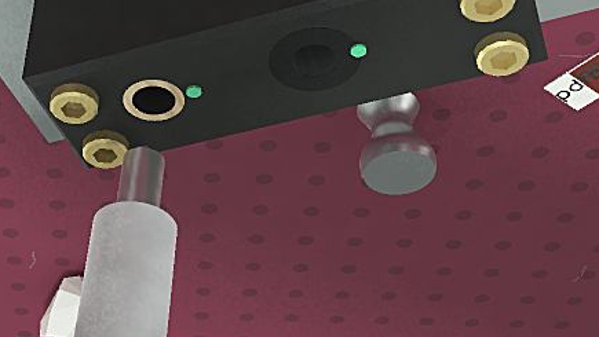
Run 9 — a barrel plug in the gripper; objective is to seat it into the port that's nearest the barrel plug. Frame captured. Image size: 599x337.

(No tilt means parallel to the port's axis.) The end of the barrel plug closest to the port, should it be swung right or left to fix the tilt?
It should be swung left.
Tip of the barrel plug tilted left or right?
Right
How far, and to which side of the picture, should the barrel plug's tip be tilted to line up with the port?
4° to the left
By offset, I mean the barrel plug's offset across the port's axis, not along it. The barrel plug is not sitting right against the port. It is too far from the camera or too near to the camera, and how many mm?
Too far from the camera, by 3.4 mm.
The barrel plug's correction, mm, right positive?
0.9 mm
